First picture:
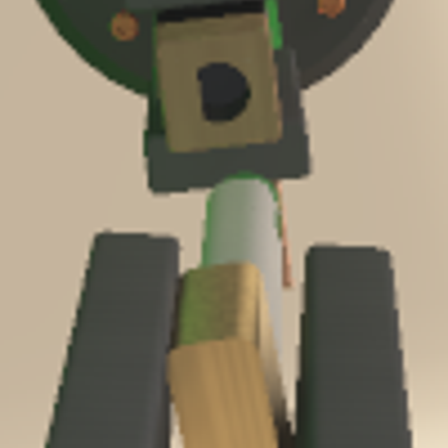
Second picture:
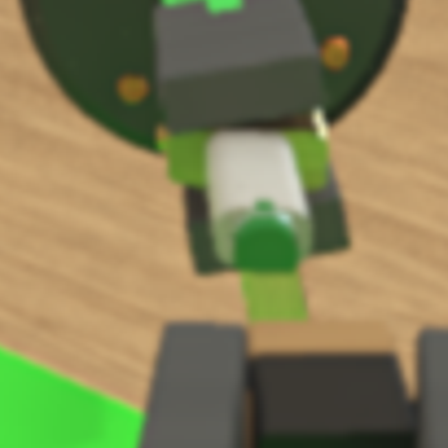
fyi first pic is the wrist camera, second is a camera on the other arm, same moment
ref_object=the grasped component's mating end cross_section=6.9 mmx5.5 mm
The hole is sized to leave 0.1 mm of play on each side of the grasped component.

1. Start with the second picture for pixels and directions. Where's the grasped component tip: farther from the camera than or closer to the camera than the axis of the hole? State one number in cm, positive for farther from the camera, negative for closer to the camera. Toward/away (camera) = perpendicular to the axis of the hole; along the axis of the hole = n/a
-0.25
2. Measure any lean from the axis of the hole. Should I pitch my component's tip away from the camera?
Yes.
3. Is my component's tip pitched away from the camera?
No.
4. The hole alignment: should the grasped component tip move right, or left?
Right
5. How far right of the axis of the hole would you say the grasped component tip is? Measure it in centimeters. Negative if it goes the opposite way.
-0.24
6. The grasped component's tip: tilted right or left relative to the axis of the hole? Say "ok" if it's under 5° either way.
ok
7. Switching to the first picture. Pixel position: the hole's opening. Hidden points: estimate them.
(218, 92)
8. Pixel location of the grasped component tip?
(246, 203)
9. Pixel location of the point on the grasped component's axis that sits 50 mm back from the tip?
(233, 424)
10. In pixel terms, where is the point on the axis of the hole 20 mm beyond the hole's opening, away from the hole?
(221, 150)
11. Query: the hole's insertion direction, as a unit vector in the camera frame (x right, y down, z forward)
[-0.09, -0.38, 0.92]
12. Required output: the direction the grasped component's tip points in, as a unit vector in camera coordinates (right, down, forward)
[-0.05, -0.38, 0.92]
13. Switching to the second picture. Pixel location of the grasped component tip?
(267, 256)
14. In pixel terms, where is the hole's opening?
(316, 386)
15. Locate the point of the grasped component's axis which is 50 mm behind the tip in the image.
(243, 138)
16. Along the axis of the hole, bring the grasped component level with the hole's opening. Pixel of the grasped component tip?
(285, 366)
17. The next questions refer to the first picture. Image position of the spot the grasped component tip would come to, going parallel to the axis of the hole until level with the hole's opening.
(239, 114)
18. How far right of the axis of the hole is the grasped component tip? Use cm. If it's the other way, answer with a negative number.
0.23
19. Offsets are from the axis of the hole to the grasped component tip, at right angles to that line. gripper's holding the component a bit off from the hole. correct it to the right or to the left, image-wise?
to the left
